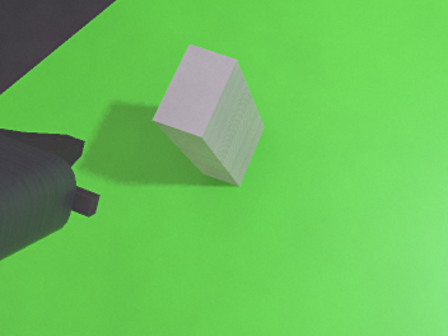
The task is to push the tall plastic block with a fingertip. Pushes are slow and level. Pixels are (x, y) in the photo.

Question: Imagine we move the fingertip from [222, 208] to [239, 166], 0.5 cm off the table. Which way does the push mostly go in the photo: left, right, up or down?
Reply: up

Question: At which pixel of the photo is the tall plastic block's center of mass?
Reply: [217, 124]

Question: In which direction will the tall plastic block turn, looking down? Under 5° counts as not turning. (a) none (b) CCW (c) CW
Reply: b
